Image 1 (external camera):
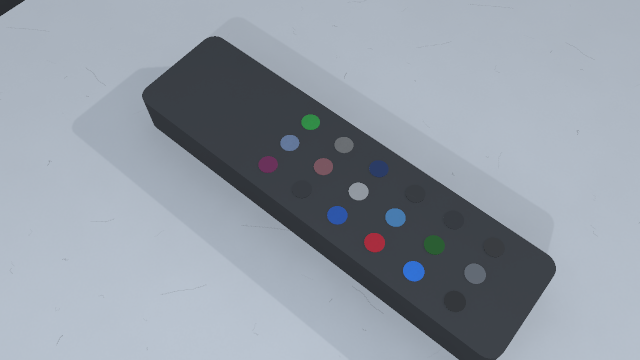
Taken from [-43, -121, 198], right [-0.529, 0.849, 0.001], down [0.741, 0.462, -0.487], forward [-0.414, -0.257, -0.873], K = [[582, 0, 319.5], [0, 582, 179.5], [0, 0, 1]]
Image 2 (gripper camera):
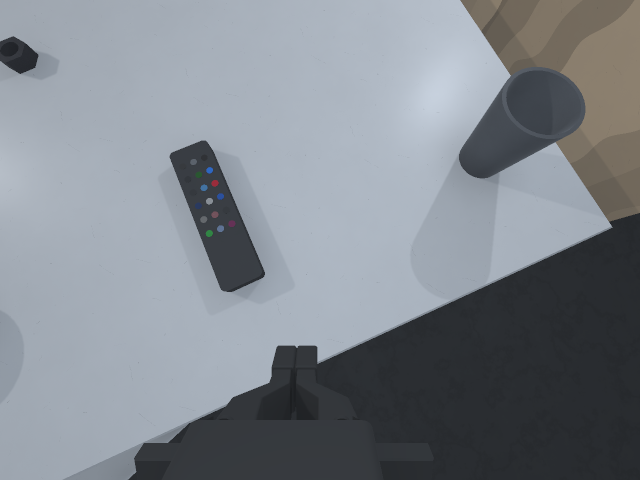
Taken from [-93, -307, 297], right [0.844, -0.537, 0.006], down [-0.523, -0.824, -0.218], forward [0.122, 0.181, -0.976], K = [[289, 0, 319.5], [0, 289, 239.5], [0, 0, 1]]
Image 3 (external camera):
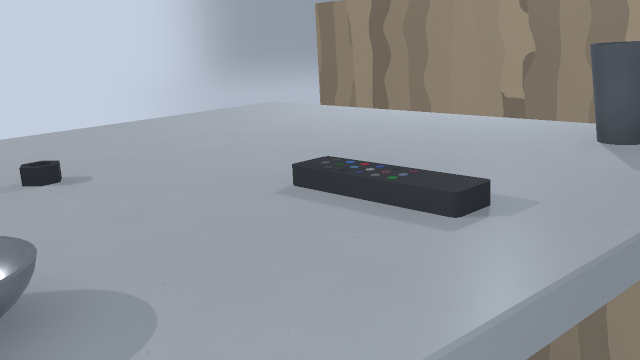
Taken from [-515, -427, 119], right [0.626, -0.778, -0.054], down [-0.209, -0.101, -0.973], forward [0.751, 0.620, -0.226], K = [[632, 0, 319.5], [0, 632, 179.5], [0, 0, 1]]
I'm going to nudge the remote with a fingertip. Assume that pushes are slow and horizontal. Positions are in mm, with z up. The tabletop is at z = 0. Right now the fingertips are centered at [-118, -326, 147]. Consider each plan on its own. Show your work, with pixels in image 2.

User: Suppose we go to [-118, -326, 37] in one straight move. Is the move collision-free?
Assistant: Path of the gripper's tip: [297, 367] to [306, 340]
Height above the table: 147 mm to 37 mm
Nothing is in the way.
Answer: Yes

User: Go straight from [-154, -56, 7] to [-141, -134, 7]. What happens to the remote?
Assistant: Center of mass: [216, 213]
Path: [150, 139] to [194, 189]
Looking along the push, its line passes 1 mm right of the center of mass.
The fingertip meets that side 46° from head-on, so it slides along it, and the force ends up left of the center of mass.
That turns it clockwise.
Answer: It slides, and turns clockwise by about 15° (seen from above).

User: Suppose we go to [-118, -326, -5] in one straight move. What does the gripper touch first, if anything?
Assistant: Path of the gripper's tip: [297, 367] to [307, 335]
Height above the table: 147 mm to -5 mm
After 142 mm, a finger hits the table at [306, 346].
Answer: The table

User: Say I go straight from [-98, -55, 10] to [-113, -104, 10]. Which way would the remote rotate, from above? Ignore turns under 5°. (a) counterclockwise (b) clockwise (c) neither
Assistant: Center of mass: [216, 213]
Path: [194, 113] to [203, 153]
The line of the push goes through the center of mass.
That leaves almost no lever to turn it.
Answer: c

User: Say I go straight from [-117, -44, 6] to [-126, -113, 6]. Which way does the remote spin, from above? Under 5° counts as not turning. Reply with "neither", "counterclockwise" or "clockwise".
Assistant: Center of mass: [216, 213]
Path: [176, 115] to [197, 167]
The line of the push goes through the center of mass.
That leaves almost no lever to turn it.
Answer: neither

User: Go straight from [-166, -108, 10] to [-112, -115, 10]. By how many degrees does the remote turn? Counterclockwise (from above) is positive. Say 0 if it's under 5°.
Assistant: Center of mass: [216, 213]
Path: [160, 180] to [208, 161]
Looking along the push, its line passes 59 mm left of the center of mass.
Pushing on the left turns it clockwise.
Answer: -26

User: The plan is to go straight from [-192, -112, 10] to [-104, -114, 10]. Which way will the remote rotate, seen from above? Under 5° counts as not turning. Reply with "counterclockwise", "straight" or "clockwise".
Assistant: Center of mass: [216, 213]
Path: [139, 195] to [214, 156]
Looking along the push, its line passes 59 mm left of the center of mass.
Pushing on the left turns it clockwise.
Answer: clockwise

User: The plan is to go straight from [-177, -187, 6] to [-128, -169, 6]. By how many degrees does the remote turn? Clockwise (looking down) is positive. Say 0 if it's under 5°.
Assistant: Center of mass: [216, 213]
Path: [186, 248] to [220, 209]
Looking along the push, its line passes 1 mm left of the center of mass.
That leaves almost no lever to turn it.
Answer: 0
